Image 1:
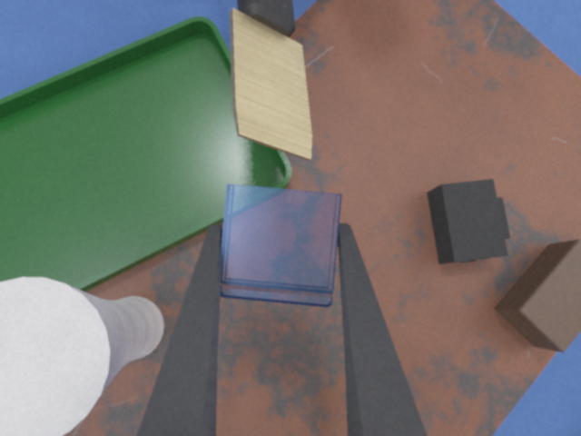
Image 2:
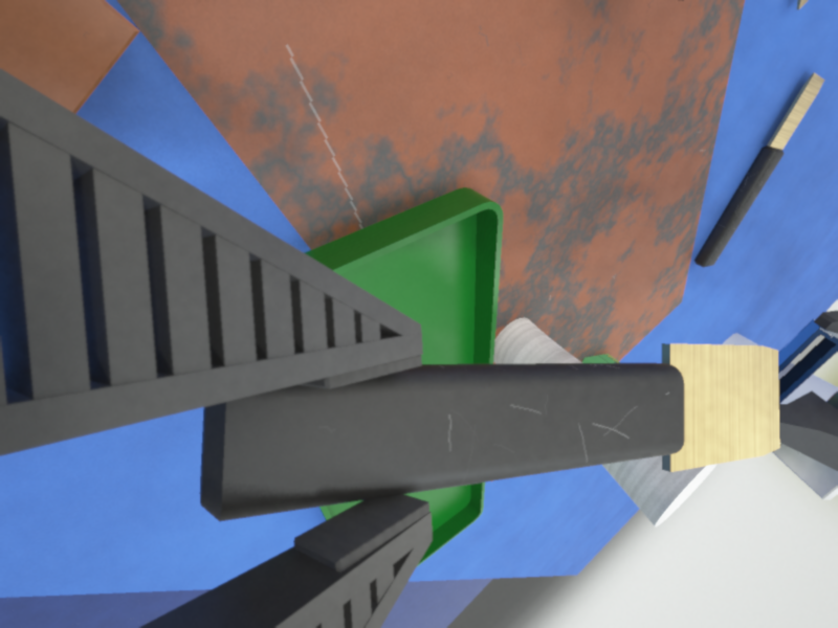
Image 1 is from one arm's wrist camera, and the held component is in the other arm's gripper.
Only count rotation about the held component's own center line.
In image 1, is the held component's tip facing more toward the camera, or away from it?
Toward

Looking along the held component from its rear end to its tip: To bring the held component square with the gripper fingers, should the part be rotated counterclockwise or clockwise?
Clockwise
